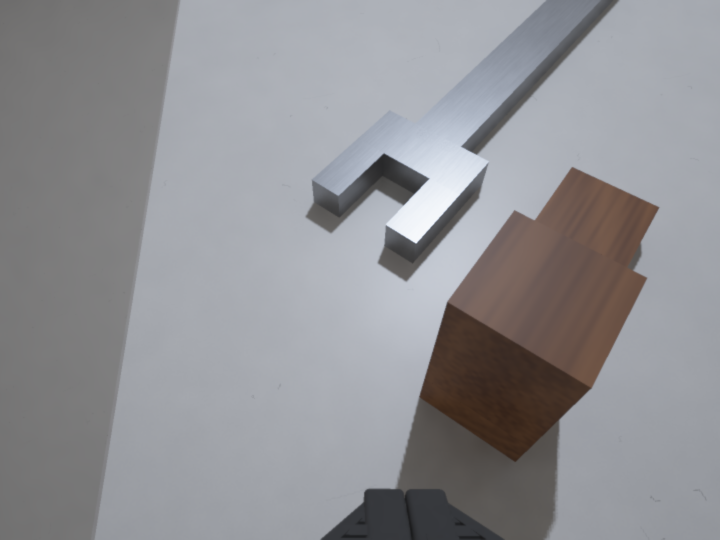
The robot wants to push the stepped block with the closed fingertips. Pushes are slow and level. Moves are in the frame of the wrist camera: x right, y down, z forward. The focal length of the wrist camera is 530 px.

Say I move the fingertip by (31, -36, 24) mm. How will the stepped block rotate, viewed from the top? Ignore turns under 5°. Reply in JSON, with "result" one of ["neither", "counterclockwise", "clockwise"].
{"result": "neither"}
